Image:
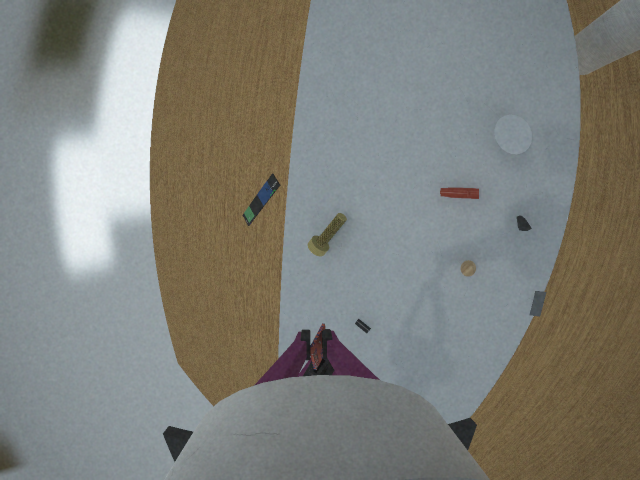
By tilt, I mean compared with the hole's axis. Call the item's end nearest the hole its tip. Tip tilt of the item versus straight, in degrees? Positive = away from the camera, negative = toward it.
-3°

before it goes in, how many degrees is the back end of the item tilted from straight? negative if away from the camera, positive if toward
-3°

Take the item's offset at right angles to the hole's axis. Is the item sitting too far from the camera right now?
No

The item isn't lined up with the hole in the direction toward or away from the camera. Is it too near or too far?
Too near

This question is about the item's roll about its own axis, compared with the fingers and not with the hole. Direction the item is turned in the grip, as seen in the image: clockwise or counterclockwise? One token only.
clockwise

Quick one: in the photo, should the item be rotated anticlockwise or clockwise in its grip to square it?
It should be rotated anticlockwise in its grip.

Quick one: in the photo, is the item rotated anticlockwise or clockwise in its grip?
It's rotated clockwise in its grip.

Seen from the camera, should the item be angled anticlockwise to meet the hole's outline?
No

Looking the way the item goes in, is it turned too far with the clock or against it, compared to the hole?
Against it

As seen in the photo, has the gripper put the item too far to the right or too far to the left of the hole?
It has put it too far to the left.

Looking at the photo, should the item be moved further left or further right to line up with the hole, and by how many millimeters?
Further right, 1.3 mm

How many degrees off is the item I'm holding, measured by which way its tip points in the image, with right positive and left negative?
3°

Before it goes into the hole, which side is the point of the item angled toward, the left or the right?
It's angled toward the right.

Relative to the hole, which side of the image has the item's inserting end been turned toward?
Right
